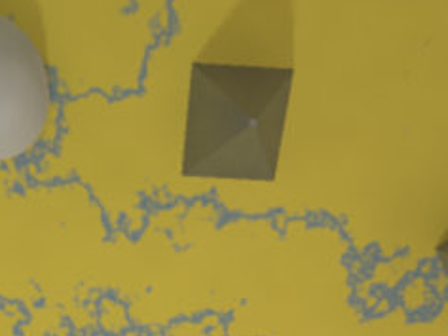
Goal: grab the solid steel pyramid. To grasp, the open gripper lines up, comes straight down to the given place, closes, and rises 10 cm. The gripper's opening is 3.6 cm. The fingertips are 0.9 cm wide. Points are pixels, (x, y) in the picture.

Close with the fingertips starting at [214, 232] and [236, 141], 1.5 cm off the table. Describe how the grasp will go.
A finger hits the solid steel pyramid on the way in.
